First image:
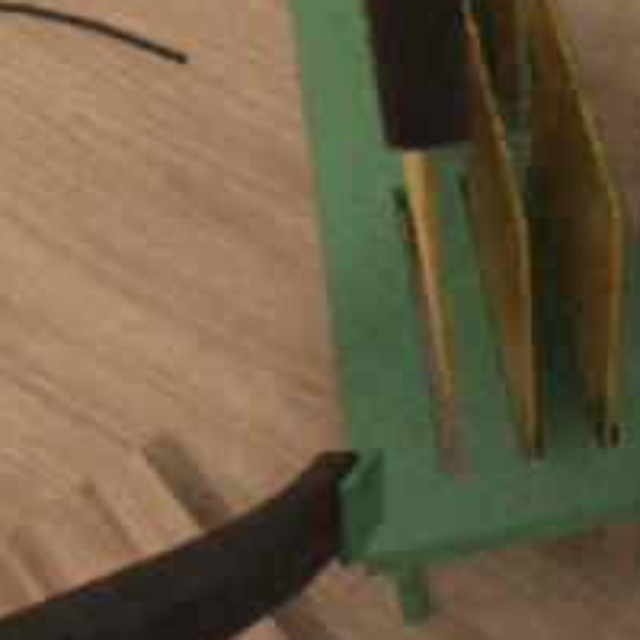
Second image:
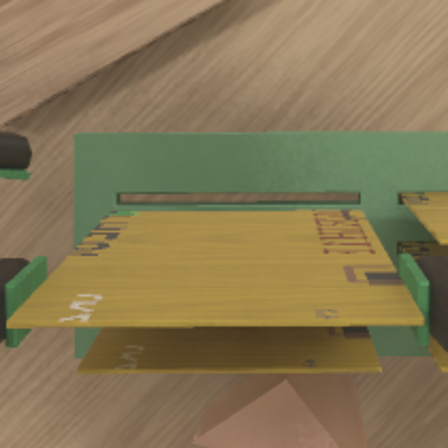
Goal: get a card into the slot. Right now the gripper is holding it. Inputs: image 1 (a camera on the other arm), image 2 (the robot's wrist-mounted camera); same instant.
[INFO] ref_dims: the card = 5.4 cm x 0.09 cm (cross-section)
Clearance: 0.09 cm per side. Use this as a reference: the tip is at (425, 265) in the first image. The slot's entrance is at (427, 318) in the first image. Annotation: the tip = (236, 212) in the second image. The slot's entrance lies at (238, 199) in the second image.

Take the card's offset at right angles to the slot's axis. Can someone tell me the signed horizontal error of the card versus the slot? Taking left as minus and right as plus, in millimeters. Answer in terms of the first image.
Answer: +1 mm
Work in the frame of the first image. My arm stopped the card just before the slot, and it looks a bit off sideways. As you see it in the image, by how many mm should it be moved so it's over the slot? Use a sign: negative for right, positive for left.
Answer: +1 mm
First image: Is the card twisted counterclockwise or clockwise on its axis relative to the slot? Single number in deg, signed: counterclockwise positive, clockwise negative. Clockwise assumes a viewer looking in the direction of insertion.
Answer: 0
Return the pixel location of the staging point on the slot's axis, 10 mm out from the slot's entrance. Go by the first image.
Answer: (421, 280)
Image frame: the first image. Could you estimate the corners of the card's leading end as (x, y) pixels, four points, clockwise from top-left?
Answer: (398, 142), (404, 141), (456, 409), (449, 410)
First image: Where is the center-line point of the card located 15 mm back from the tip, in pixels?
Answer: (417, 200)
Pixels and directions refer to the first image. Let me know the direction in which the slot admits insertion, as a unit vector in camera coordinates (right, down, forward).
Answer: [-0.02, 0.64, 0.77]
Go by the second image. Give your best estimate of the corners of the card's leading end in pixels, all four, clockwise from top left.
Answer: (116, 211), (355, 210), (355, 214), (116, 215)
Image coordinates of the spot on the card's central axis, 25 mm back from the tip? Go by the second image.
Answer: (232, 234)
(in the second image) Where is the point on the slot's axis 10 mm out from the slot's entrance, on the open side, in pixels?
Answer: (236, 206)
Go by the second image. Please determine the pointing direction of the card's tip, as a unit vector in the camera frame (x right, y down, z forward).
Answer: [-0.01, -0.02, 1.00]
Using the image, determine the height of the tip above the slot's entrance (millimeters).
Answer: 14
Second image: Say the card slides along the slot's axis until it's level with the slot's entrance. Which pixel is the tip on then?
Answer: (238, 203)
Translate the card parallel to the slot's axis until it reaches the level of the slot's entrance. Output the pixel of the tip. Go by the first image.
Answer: (432, 317)
